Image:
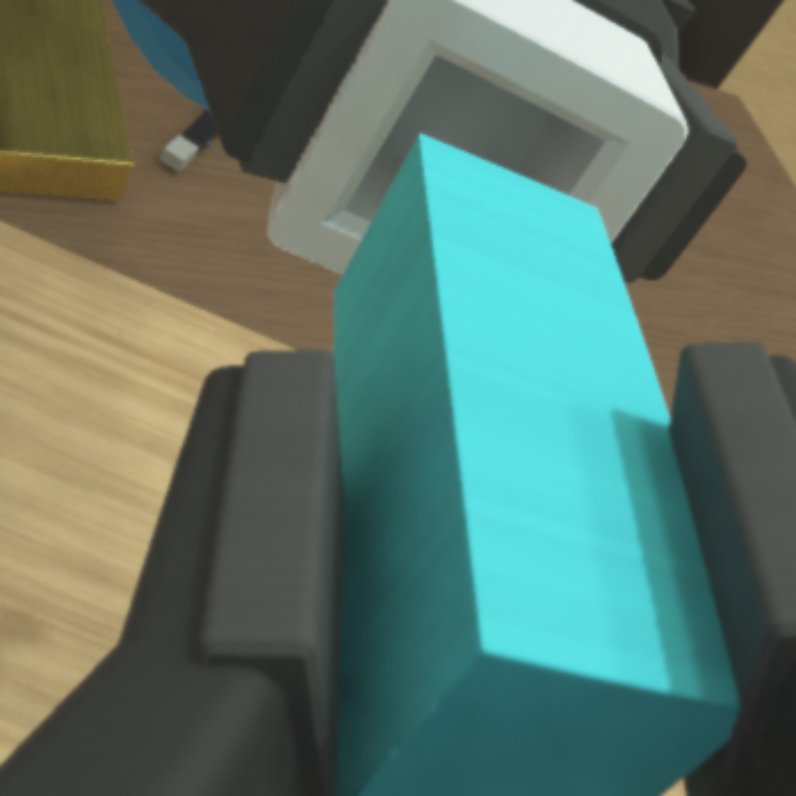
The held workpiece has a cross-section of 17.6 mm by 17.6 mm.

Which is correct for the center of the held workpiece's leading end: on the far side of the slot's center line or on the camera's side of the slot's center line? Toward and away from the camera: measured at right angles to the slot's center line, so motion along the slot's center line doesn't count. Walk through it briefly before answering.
Leading end at (463, 248), slot at (474, 183)
Gap along the axis ≈ 13.7 mm
Pushed straight in, it lands at (457, 176)
Its miss has a component of 8.6 px towards the camera
Scale that way ≈ 8.75 px/mm
Offset = 8.6 / 8.75 = 1.0 mm
Final answer: Camera's side
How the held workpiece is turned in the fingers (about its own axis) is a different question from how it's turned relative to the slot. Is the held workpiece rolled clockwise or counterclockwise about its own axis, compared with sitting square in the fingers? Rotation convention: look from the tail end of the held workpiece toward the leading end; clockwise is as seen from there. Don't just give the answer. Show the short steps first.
Across its leading end, its midline runs from (374, 214) to (548, 282)
Square in the fingers, that would run from (365, 252) to (561, 245)
So it's rolled about 27° clockwise
Final answer: Clockwise
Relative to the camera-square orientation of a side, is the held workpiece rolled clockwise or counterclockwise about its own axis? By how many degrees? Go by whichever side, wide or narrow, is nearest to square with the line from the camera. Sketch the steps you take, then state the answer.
Across its leading end, its midline runs from (374, 214) to (548, 282)
Square to the camera, that would run from (367, 264) to (560, 233)
So it's rolled about 35° clockwise
Final answer: Clockwise, 35°
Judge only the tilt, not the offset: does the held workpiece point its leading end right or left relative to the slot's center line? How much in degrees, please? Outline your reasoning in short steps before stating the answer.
Leading end at (463, 248)
50 mm back along its center line: (539, 730)
If it were straight, that would be at (504, 722)
The difference has a component of 34.4 px right
At about 17.6 px/mm, that's 34.4 / 17.6 = 2.0 mm
Its tail end leans asin(2.0 / 50) = 2° that way, so its leading end points left
Final answer: Left, 2°
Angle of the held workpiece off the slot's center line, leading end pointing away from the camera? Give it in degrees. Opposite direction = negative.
-1
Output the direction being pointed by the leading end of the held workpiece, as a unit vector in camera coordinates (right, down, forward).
[-0.06, -0.60, 0.80]
